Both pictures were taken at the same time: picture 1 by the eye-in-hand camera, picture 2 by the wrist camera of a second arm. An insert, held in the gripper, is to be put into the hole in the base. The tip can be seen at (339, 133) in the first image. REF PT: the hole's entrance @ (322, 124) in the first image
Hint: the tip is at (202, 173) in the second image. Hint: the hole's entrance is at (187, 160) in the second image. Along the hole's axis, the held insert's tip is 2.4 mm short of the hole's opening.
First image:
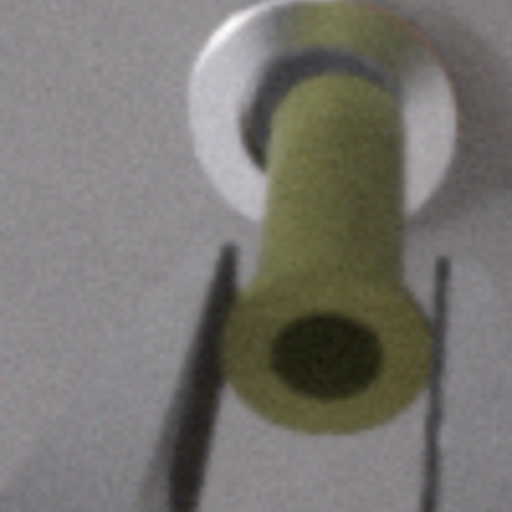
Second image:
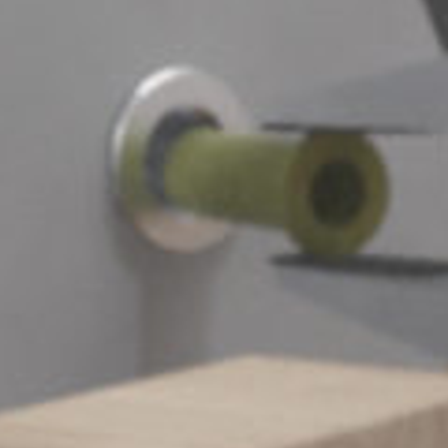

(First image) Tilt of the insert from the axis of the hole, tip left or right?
left
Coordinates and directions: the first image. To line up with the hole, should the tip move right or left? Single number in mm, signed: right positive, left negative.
-1.6
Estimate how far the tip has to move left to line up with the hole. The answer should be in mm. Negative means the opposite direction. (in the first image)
+1.6
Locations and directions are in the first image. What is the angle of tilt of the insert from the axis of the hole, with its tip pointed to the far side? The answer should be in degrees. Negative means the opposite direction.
-7
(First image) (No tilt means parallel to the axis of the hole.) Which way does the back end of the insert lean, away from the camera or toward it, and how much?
Away from the camera, 7 degrees.
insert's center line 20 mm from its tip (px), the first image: (331, 269)
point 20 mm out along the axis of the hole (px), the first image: (305, 231)
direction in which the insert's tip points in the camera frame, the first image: [0.00, -0.64, 0.77]
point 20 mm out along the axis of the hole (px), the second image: (286, 165)
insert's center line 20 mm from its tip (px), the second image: (287, 186)
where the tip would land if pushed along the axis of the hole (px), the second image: (190, 172)
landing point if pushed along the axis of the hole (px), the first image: (341, 121)
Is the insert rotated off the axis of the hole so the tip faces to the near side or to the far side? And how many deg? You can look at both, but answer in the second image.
far side, 7°
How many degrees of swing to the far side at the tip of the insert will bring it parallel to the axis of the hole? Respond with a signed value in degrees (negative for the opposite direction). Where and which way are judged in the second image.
-7
